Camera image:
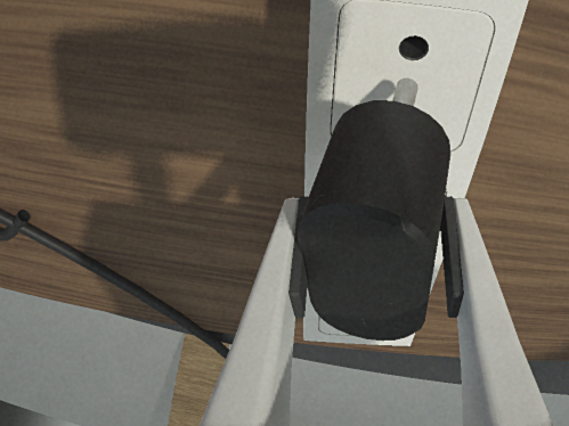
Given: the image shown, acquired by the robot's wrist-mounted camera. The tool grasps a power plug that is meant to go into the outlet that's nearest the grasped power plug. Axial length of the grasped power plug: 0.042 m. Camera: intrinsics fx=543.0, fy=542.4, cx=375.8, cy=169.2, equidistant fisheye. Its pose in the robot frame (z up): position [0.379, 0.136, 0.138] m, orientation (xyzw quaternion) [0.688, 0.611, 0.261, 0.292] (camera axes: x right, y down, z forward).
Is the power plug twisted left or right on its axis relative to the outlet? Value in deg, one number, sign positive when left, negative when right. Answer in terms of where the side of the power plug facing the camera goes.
+6.3

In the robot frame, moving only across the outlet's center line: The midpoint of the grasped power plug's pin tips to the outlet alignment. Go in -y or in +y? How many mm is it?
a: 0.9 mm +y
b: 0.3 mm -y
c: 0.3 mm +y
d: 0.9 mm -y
a

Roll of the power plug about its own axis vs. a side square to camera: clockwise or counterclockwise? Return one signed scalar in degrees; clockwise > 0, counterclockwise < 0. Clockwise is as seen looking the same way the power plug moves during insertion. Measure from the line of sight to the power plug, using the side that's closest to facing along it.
-8.1

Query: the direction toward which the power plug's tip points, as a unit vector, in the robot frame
[0.01, 0.20, -0.98]

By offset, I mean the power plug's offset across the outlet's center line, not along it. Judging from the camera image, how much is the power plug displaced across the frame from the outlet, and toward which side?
0.8 mm toward the left

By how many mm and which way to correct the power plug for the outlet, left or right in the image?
0.8 mm right

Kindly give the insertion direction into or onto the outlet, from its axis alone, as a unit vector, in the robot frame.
[0.00, 0.00, -1.00]

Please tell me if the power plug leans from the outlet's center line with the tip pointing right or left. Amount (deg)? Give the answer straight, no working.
11.5° right

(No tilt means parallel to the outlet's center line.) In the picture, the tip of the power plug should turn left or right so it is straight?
left

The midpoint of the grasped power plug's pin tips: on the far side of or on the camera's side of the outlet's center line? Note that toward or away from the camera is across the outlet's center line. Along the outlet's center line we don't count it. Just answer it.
far side

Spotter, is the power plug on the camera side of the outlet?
No
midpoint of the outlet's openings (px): (407, 83)
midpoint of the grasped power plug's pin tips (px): (406, 120)
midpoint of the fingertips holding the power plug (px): (376, 209)
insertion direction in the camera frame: [0.00, -0.72, 0.69]
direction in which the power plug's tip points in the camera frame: [0.20, -0.71, 0.67]
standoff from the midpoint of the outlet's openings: 7.9 mm
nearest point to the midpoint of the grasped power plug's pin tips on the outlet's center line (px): (408, 106)
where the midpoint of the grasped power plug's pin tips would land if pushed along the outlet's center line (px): (404, 97)
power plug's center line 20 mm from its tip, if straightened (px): (410, 190)
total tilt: 11.5°
